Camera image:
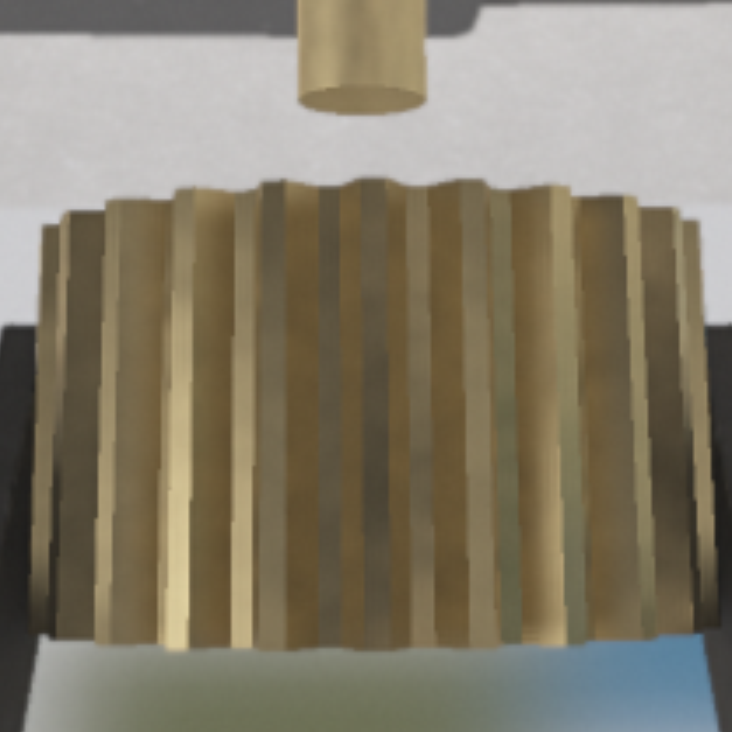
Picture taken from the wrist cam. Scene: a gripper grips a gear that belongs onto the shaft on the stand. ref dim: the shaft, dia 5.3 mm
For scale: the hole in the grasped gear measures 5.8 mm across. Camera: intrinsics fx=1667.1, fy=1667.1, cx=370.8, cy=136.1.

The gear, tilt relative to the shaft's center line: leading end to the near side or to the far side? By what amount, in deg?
0 degrees

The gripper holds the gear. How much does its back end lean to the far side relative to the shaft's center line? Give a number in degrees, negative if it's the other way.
0

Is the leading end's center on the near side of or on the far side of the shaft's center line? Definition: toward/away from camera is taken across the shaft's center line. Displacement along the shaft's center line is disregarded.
Far side

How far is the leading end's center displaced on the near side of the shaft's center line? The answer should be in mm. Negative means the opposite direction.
-5.2

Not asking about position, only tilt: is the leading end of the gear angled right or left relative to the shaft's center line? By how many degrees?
0 degrees

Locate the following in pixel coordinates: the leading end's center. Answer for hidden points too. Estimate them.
(370, 240)

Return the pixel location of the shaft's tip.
(362, 101)

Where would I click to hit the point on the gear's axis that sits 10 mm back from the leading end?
(372, 475)

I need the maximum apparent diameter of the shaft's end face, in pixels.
128 px

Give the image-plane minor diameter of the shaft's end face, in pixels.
30 px

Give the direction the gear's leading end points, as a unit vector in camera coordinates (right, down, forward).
[-0.01, -0.98, 0.22]

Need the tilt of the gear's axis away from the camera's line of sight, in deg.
81 degrees

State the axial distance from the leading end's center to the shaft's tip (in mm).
5.0 mm

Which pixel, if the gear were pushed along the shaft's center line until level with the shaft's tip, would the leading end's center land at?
(369, 129)

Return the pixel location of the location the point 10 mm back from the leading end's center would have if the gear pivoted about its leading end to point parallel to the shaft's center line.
(370, 475)
